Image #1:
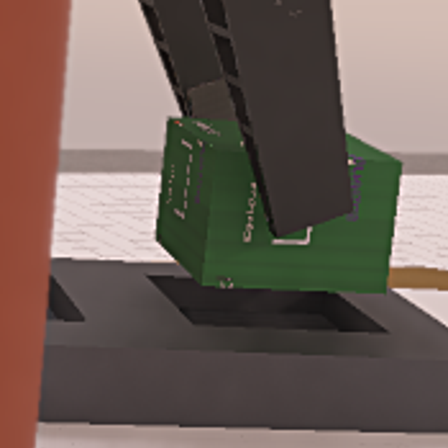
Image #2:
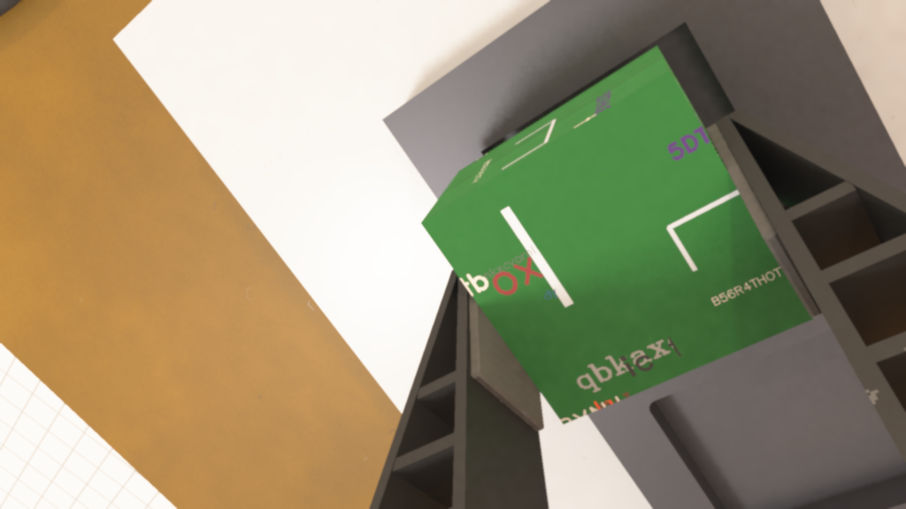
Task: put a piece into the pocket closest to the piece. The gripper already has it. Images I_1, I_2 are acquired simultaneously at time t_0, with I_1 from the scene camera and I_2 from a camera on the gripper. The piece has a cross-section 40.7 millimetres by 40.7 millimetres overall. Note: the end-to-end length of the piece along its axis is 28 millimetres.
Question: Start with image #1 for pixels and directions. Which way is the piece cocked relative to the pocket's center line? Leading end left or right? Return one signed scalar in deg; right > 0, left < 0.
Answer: 0

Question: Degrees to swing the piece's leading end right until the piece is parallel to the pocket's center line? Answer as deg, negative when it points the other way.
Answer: 0

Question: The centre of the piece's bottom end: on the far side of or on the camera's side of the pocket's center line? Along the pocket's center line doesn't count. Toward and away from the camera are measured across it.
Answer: far side

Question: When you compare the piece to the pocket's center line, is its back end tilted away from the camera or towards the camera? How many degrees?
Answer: towards, 1°

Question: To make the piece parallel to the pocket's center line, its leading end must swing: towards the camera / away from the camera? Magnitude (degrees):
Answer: towards, 1°
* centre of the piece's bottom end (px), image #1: [265, 265]
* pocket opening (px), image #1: [263, 303]
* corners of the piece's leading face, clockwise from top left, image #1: [154, 239], [323, 248], [386, 294], [201, 285]
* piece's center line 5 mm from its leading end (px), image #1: [268, 243]
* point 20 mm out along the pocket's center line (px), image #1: [273, 212]
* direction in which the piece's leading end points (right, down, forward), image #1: [-0.10, 0.98, 0.16]
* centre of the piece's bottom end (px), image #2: [611, 206]
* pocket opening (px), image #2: [635, 187]
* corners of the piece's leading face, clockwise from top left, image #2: [459, 170], [657, 45], [772, 243], [573, 338]
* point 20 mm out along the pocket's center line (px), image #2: [637, 224]
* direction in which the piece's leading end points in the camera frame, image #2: [0.21, -0.39, 0.90]
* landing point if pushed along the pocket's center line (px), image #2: [611, 193]
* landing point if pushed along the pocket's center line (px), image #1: [262, 298]

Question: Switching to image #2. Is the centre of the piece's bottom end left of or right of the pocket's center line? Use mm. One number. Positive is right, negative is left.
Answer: -4.4
